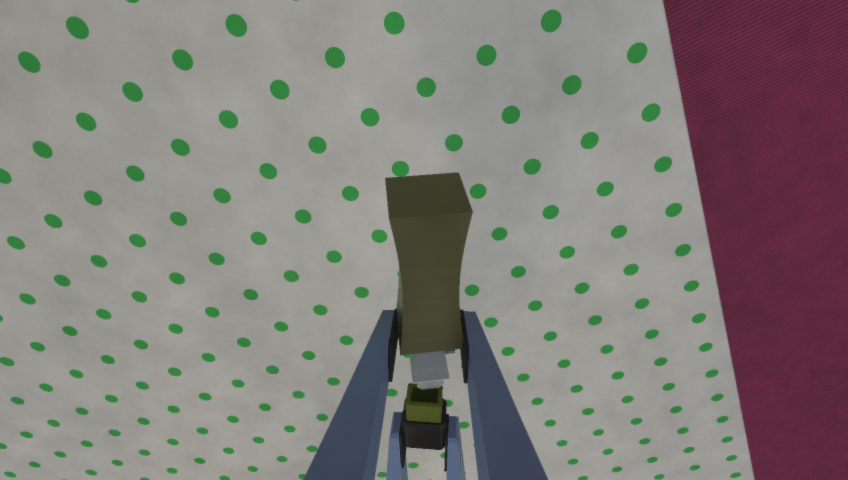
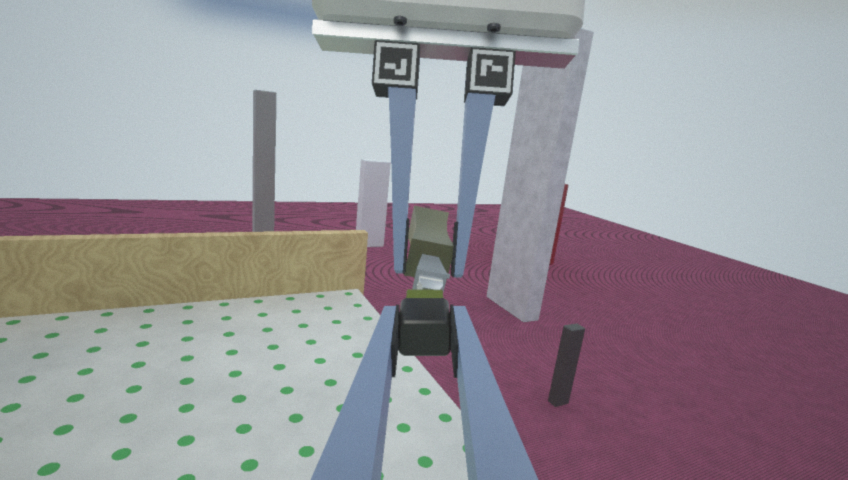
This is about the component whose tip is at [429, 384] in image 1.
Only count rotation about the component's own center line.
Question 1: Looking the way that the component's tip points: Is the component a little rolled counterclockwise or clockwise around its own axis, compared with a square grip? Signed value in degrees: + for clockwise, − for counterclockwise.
-8
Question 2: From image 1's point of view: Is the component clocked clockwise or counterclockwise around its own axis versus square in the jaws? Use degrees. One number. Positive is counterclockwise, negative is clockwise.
8
